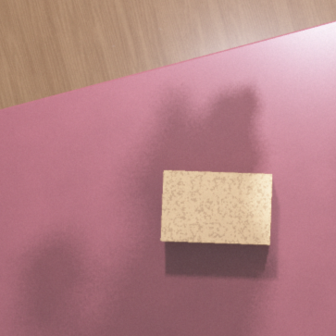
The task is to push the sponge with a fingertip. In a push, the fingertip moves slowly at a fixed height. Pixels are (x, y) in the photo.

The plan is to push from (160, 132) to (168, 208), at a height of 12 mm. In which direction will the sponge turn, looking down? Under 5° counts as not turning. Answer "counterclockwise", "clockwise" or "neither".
counterclockwise

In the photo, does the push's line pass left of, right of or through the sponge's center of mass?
Left of it

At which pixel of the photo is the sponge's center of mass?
(217, 208)
